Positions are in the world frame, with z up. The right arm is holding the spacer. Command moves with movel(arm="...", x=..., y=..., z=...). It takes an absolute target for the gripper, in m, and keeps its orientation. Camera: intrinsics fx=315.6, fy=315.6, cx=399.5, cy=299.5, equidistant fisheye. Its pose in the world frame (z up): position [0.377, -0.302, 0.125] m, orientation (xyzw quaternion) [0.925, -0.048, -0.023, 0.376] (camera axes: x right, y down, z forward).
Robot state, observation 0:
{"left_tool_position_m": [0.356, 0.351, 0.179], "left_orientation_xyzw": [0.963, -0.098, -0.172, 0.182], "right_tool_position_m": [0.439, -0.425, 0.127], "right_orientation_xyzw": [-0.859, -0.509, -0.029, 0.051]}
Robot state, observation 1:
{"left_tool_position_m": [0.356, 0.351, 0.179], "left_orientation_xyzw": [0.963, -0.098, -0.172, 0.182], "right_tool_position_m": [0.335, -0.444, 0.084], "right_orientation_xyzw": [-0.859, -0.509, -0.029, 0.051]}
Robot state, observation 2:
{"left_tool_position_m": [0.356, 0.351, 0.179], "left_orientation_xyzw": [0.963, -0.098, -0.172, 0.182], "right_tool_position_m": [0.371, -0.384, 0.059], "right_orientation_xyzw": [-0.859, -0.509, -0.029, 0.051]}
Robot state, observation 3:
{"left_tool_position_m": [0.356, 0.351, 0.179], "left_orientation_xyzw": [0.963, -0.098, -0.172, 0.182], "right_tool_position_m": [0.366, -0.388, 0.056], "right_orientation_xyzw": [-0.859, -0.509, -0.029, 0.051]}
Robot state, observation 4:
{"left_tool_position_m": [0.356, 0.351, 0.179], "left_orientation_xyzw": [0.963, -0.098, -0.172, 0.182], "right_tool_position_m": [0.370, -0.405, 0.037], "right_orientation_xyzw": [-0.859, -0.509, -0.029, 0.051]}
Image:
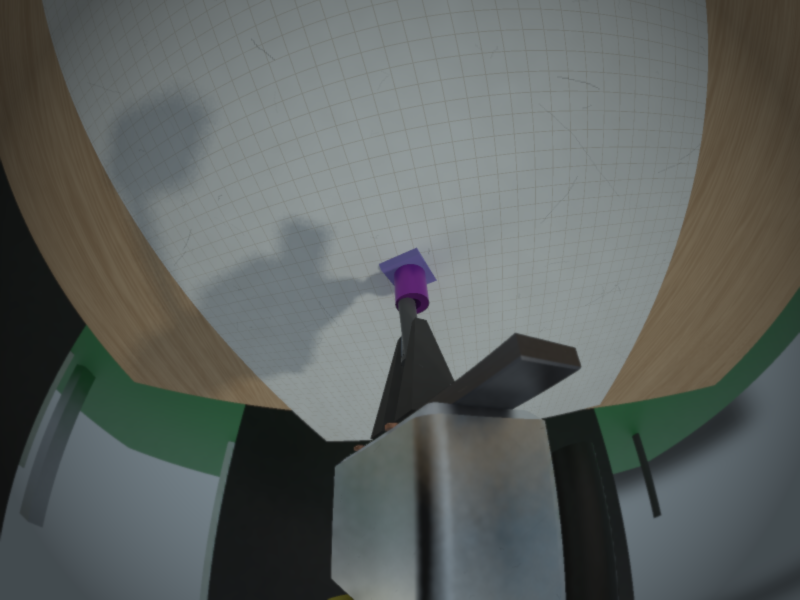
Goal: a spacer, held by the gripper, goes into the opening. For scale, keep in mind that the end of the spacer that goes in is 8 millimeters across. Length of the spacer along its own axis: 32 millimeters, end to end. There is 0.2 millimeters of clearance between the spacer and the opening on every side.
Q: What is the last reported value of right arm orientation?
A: [-0.859, -0.509, -0.029, 0.051]

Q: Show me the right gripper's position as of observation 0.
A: [0.439, -0.425, 0.127]

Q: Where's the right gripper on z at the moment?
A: 0.037

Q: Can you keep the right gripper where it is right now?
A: movel(arm="right", x=0.370, y=-0.405, z=0.037)

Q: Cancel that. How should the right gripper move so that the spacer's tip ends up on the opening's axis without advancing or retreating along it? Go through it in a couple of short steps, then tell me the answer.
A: Now at [0.370, -0.405, 0.037]
Move by [0.003, -0.001, 0.000]
x: 0.370 + 0.003 = 0.373
y: -0.405 - 0.001 = -0.406
z: 0.037 + 0.000 = 0.037
So: movel(arm="right", x=0.373, y=-0.406, z=0.037)
